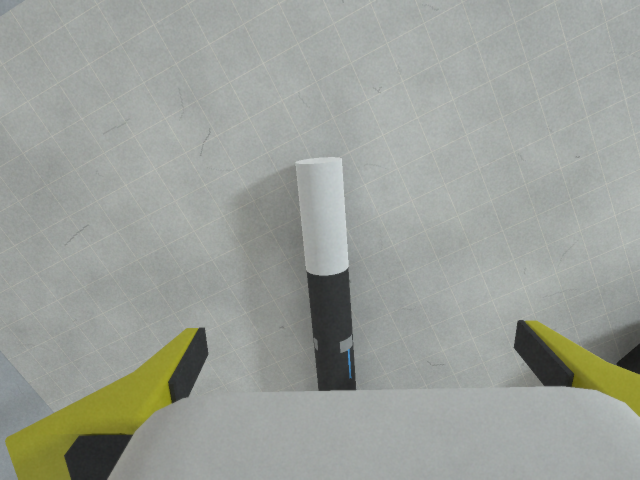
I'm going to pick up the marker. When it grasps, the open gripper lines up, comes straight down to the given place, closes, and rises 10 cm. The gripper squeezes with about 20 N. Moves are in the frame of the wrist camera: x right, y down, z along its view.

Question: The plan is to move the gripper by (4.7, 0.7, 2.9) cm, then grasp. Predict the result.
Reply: A finger hits the marker on the way in.

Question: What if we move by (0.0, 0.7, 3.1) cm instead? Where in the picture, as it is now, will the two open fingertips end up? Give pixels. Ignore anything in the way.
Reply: (229, 339) and (476, 333)

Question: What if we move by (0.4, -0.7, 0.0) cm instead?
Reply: (220, 318) and (528, 311)

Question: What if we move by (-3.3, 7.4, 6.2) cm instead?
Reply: (174, 461) and (381, 458)

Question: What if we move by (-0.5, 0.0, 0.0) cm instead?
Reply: (192, 340) and (499, 333)
